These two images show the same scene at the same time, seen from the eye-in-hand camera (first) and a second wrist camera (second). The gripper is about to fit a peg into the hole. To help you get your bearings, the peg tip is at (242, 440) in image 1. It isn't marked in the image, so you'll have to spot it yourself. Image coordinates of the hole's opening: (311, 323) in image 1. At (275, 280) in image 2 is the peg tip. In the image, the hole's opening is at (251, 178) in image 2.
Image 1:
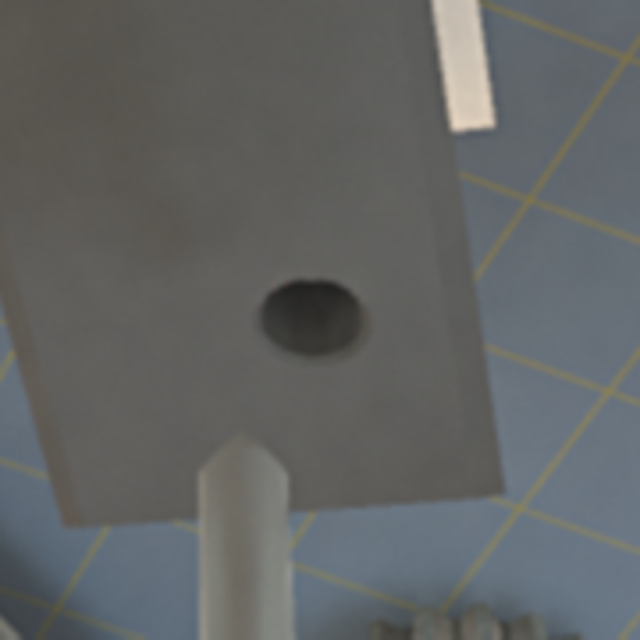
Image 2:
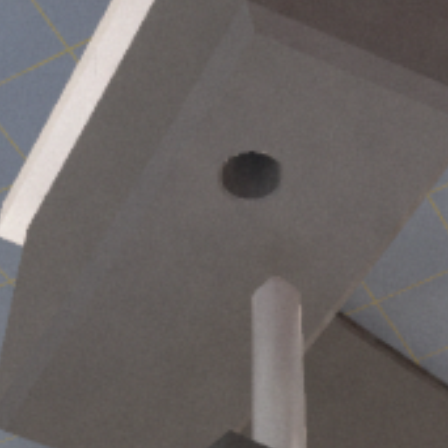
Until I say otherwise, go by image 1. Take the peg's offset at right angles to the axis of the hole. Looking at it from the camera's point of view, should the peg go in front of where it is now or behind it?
behind

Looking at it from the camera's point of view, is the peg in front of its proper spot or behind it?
front

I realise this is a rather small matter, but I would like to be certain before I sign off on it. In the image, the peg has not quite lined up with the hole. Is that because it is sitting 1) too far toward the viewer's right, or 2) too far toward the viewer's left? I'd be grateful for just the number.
2

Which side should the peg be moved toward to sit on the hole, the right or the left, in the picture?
right
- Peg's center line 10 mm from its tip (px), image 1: (247, 609)
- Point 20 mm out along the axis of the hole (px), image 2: (255, 327)
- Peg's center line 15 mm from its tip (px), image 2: (278, 406)
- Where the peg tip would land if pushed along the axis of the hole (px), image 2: (272, 209)
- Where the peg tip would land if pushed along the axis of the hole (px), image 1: (238, 295)

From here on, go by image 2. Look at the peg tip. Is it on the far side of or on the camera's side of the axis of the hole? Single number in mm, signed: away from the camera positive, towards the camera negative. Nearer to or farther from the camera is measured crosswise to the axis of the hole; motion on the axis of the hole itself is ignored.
3.9

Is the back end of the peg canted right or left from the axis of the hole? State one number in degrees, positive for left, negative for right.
0.6

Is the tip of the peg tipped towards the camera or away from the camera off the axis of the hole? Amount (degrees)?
Towards, 0.8 degrees
